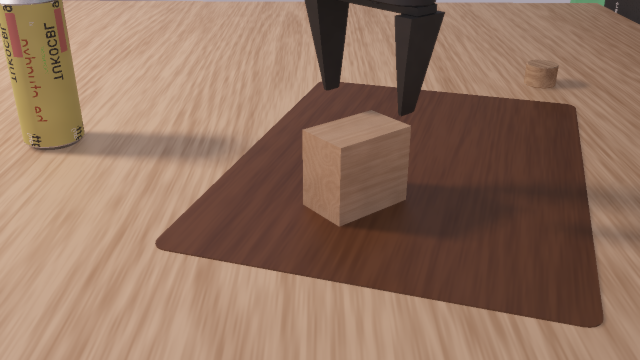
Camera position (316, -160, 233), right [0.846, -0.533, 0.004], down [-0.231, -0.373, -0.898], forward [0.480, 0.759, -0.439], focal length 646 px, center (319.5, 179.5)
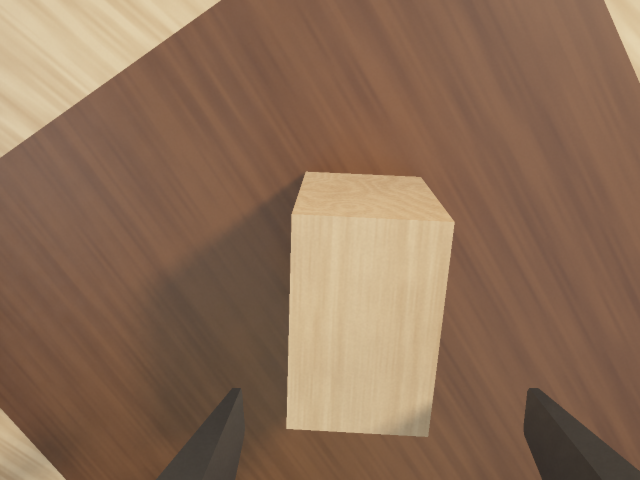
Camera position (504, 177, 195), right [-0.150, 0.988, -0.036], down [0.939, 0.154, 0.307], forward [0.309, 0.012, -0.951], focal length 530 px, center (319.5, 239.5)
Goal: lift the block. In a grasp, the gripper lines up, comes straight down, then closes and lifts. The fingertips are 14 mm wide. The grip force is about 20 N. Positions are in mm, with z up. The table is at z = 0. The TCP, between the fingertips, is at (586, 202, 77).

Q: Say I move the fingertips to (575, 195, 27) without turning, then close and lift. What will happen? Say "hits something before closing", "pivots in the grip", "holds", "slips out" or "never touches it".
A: holds

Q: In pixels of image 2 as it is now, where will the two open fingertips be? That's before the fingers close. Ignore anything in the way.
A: (251, 291) and (464, 289)

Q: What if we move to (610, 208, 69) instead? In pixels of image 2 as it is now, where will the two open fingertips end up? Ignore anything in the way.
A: (260, 466) and (514, 467)

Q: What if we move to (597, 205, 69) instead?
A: (255, 425) and (515, 426)

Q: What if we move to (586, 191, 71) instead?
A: (208, 389) and (477, 389)

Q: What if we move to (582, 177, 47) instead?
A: (182, 328) and (416, 327)

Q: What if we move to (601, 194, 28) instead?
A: (241, 357) and (445, 357)

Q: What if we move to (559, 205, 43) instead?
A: (281, 270) and (521, 267)
